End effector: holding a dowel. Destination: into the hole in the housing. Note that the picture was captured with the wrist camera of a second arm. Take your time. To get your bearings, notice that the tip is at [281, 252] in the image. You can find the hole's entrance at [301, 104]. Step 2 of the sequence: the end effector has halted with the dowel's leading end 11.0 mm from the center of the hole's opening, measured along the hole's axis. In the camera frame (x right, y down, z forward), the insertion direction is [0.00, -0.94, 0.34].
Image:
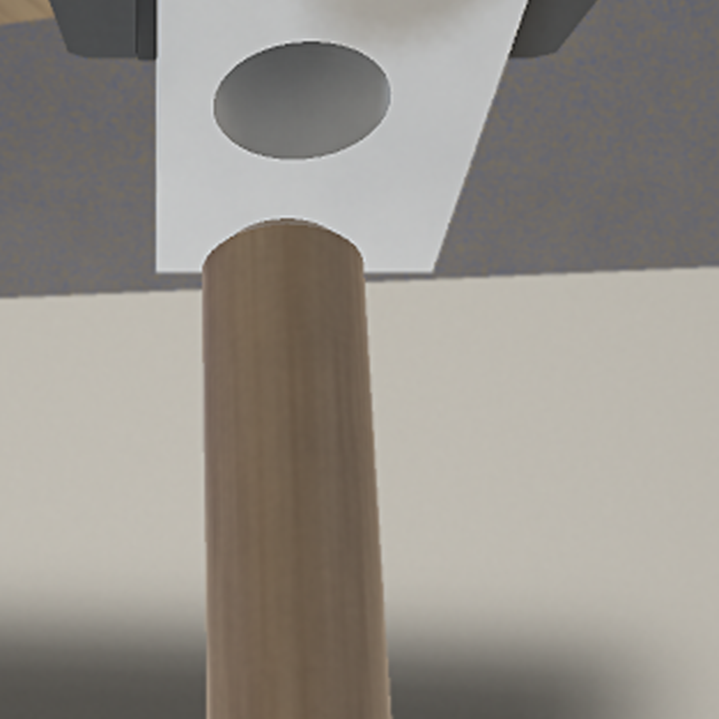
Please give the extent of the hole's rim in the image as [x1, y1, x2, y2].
[213, 42, 390, 159]
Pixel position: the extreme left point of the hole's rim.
[213, 111]
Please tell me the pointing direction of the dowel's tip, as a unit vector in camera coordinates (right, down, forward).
[0.00, -0.94, 0.35]
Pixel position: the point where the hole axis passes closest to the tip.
[307, 232]
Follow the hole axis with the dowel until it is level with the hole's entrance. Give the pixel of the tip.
[276, 127]
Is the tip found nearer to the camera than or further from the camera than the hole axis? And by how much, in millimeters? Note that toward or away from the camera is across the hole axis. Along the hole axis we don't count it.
further, 2.4 mm
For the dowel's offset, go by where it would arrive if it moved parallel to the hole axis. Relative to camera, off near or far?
Far
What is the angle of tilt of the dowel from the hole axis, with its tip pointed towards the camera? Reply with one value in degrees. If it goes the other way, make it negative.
0.0
